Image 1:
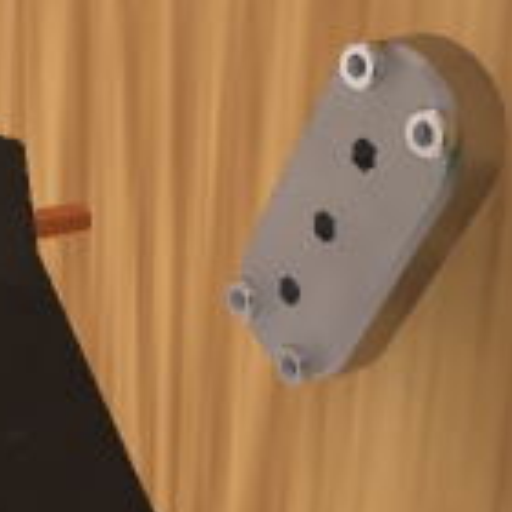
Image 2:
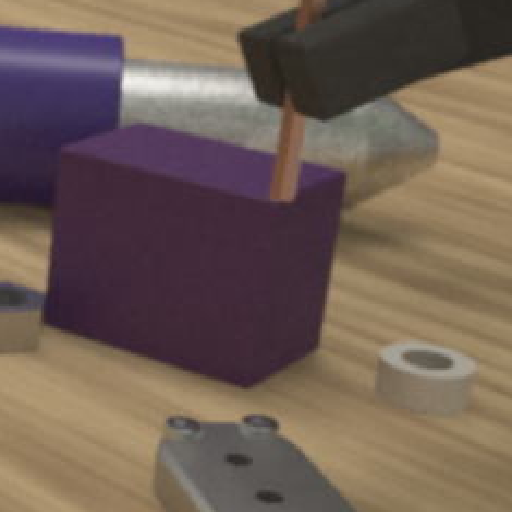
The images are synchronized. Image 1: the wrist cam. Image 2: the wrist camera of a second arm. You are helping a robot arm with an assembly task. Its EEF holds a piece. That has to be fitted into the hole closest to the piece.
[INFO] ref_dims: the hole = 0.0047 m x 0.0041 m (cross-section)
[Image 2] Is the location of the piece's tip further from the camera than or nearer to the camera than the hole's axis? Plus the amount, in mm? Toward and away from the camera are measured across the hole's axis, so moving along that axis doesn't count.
0.1 mm nearer

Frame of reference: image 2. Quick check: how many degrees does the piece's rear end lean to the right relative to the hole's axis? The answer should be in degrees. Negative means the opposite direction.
1

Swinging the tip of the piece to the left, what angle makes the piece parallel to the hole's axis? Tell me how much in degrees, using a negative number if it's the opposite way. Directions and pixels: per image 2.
-1

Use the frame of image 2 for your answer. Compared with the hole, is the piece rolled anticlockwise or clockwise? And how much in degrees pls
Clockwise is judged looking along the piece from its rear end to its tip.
Unclear from this view: somewhere between 18° clockwise and 19° anticlockwise. I'd look again from closer, or from another side.

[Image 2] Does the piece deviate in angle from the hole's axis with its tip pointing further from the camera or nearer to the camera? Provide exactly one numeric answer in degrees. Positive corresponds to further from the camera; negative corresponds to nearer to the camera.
-9

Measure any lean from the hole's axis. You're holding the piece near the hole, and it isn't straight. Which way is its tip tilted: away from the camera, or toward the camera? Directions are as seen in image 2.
toward
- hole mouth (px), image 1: (363, 154)
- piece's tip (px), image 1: (82, 217)
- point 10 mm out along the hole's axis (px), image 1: (302, 167)
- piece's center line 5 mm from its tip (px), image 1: (48, 223)
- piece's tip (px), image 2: (281, 200)
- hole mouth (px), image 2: (238, 459)
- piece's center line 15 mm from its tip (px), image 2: (298, 97)
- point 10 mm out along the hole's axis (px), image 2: (246, 401)
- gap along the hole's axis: 42.4 mm
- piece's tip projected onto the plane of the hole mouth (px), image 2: (242, 460)
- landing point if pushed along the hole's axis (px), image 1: (365, 159)
